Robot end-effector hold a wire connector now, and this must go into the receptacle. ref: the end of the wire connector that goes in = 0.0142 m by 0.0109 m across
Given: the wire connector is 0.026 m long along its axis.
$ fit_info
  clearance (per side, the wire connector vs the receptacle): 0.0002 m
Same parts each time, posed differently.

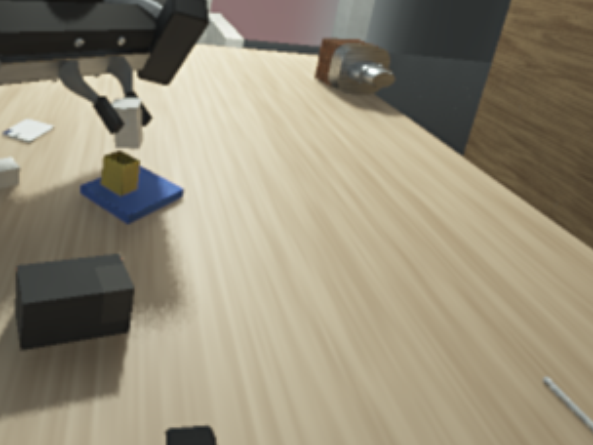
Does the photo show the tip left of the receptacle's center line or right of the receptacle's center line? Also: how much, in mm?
Right, 4 mm
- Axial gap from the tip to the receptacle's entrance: 7 mm

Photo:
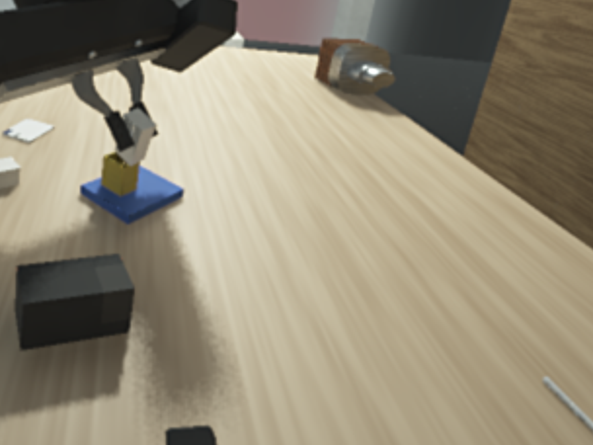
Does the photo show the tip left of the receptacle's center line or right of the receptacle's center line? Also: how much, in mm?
Right, 4 mm
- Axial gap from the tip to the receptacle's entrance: 4 mm

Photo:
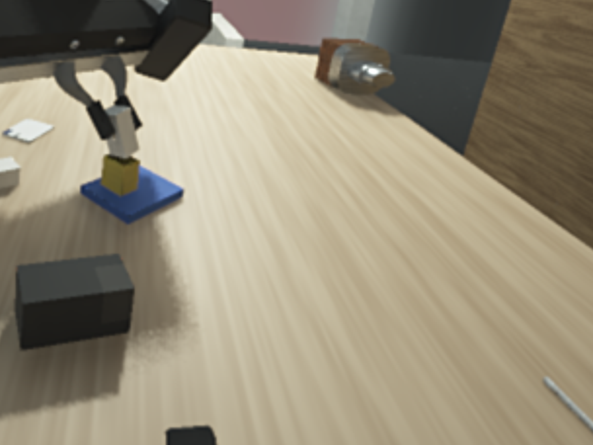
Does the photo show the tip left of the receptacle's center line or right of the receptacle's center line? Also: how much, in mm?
Right, 1 mm
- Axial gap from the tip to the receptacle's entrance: 4 mm
